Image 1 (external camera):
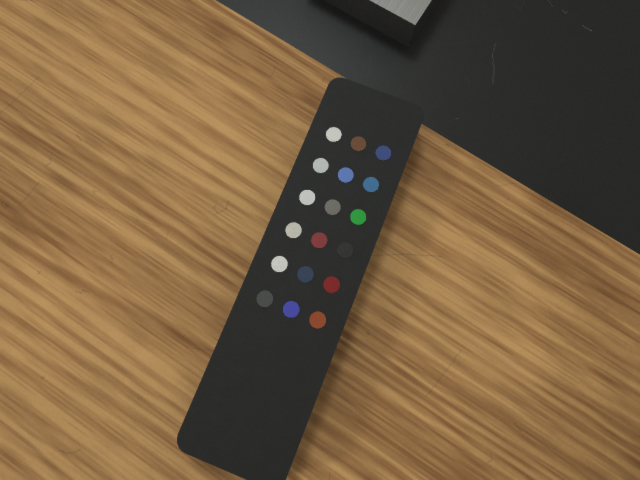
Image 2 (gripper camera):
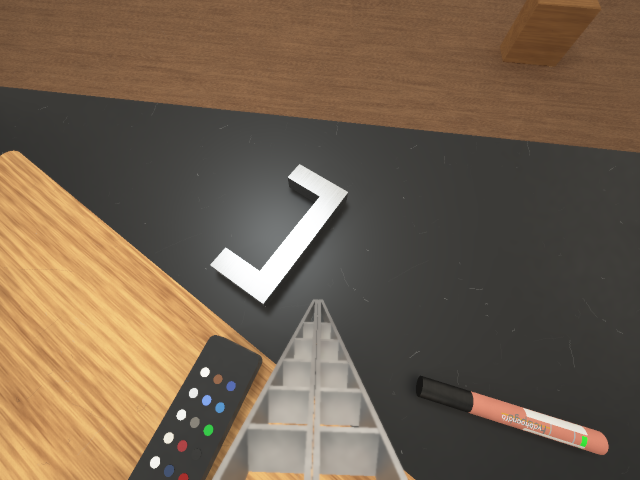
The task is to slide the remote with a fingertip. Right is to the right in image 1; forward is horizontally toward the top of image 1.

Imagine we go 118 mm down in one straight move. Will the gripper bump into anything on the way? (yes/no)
yes
